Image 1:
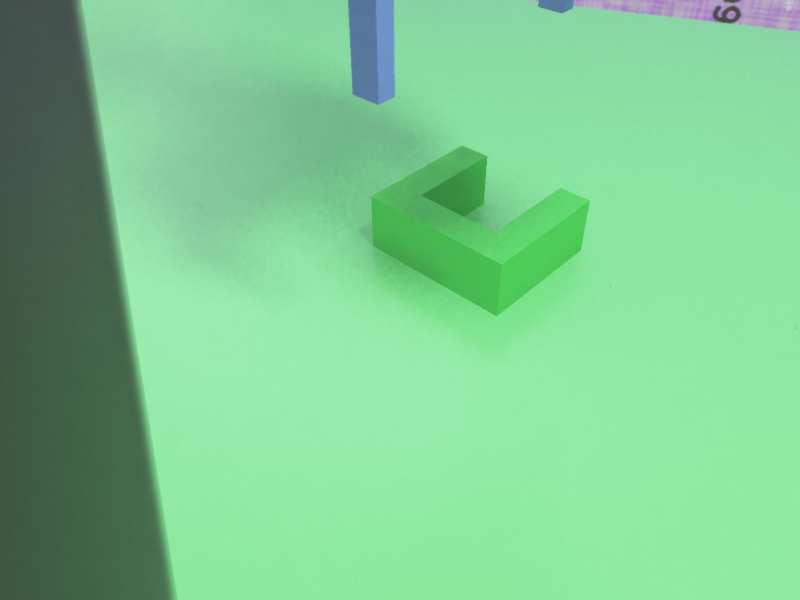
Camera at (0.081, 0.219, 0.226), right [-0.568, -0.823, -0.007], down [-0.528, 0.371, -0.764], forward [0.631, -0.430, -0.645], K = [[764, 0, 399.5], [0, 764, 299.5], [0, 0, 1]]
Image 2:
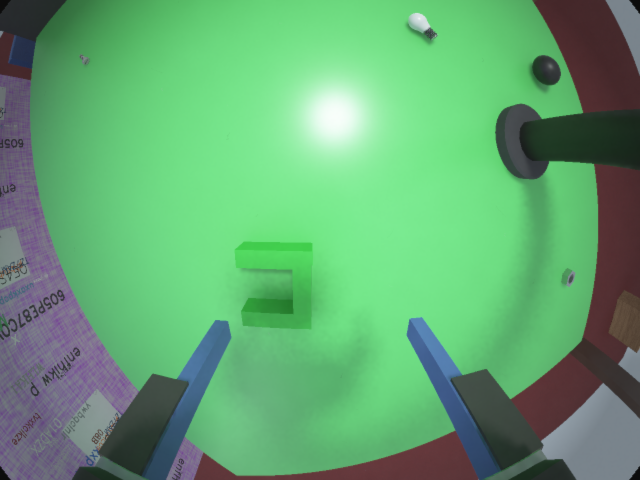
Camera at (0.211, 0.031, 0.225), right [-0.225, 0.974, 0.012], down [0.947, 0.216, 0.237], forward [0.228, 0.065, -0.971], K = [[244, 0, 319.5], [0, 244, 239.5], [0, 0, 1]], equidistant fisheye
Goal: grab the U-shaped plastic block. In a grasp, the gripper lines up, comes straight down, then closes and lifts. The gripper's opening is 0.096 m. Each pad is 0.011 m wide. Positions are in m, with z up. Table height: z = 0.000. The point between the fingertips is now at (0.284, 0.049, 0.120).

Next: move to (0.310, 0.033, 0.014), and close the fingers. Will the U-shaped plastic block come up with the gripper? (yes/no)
yes

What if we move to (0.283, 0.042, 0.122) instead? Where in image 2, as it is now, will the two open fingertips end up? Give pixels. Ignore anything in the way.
(217, 327) and (398, 326)

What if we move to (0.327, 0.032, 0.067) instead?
(227, 329) and (346, 332)
